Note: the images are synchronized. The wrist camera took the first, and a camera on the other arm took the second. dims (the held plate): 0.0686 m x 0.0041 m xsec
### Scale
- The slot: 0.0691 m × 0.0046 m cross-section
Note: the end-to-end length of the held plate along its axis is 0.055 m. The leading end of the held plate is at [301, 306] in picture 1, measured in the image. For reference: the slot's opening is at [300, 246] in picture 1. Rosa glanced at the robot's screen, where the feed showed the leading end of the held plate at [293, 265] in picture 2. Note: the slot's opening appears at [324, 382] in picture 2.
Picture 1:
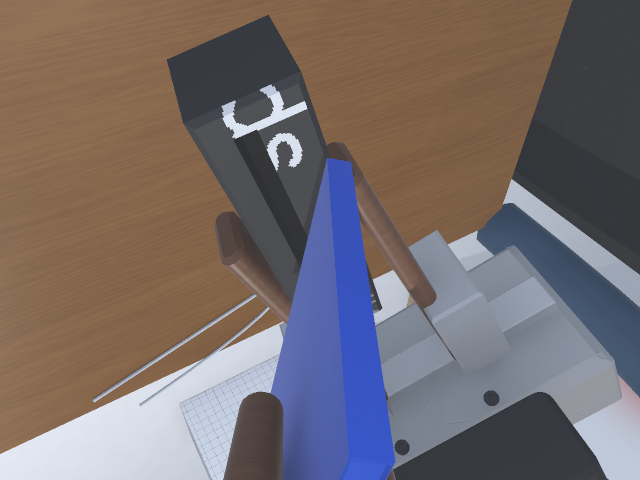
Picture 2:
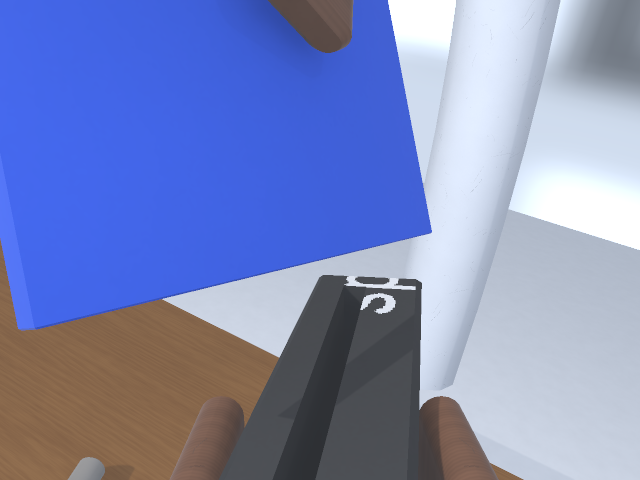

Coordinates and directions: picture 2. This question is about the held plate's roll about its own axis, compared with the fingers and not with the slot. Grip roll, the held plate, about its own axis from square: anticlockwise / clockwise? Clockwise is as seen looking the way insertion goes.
clockwise
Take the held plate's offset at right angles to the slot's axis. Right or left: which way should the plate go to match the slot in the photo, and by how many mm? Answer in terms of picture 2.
Right, 4 mm
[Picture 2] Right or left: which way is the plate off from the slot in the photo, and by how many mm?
Left, 4 mm
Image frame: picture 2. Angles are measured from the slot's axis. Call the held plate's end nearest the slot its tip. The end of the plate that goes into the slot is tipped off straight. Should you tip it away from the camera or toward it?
away
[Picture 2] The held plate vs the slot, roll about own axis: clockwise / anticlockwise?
clockwise
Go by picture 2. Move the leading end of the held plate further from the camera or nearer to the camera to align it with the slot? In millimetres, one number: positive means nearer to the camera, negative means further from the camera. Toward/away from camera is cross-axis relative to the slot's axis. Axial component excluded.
3
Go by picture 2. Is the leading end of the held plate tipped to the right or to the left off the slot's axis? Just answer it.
right
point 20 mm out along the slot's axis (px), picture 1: [328, 315]
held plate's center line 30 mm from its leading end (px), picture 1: [300, 436]
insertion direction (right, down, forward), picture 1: [-0.31, -0.70, 0.64]
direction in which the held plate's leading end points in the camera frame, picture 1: [-0.02, -0.59, 0.80]
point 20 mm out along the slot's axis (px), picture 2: [321, 249]
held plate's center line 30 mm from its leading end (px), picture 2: [252, 50]
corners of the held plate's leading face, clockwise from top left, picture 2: [18, 331], [413, 236], [432, 233], [34, 330]
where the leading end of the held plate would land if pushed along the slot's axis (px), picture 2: [298, 371]
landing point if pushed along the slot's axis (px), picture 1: [280, 248]
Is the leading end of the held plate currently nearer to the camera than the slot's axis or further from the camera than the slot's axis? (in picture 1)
nearer
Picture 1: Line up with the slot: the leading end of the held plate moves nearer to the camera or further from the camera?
further
